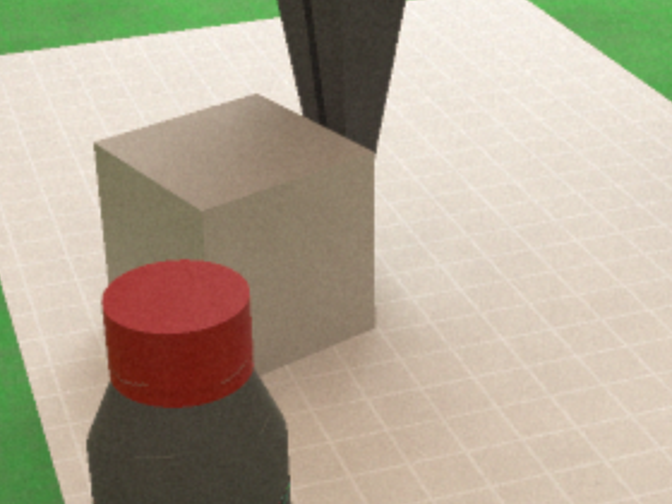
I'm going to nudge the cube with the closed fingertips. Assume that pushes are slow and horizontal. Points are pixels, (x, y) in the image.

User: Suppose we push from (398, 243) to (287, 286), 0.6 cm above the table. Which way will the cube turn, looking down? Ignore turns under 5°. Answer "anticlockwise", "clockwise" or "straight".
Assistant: straight
